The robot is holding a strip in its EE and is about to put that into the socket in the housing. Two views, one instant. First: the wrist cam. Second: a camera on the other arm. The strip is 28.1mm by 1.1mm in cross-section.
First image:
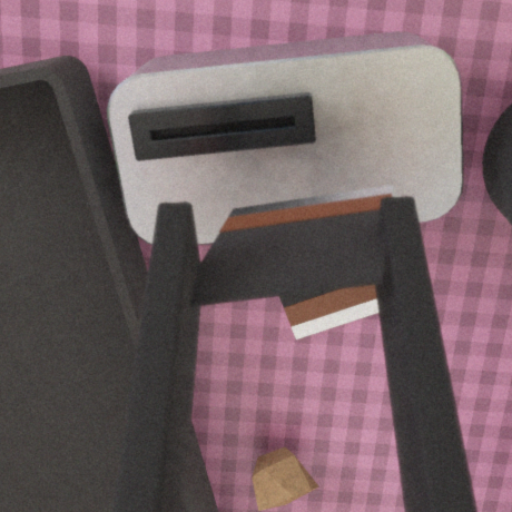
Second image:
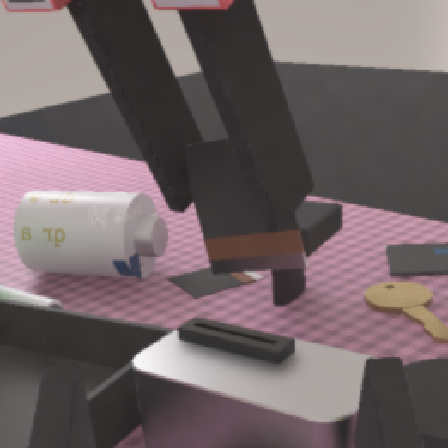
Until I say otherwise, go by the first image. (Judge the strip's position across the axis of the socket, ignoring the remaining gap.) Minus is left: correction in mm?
-16.7 mm
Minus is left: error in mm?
16.7 mm
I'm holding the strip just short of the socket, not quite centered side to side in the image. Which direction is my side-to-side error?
Rightward.
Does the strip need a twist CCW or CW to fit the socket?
It needs a 6.4° twist CW.
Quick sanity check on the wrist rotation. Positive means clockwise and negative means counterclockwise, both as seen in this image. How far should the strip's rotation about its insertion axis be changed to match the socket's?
6.4°
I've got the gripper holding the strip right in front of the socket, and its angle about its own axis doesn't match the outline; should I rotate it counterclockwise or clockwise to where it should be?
Rotate it 6.4° clockwise.
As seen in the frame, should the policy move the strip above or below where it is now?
Above
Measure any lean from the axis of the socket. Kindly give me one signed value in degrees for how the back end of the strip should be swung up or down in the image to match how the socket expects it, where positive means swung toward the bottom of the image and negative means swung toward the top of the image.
-3.5°
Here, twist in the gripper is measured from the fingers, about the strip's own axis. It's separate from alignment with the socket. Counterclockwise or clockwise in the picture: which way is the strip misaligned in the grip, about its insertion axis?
counterclockwise
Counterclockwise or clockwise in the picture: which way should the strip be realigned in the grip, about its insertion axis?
clockwise
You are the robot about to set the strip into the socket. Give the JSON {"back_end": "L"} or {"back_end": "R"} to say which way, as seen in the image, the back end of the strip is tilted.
{"back_end": "L"}
